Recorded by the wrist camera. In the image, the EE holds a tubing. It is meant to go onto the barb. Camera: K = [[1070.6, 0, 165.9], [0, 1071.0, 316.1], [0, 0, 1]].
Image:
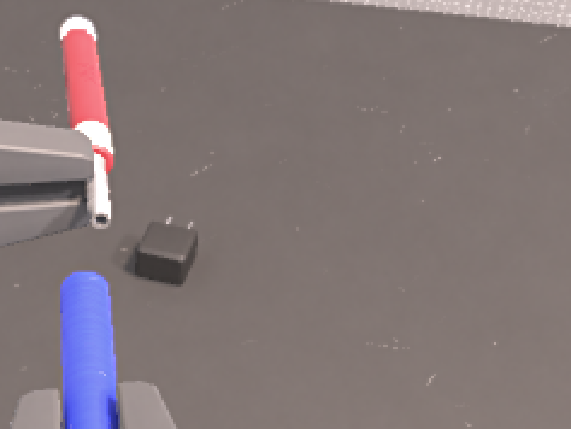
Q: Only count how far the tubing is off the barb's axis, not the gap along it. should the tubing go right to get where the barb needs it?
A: yes
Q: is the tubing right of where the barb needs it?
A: no
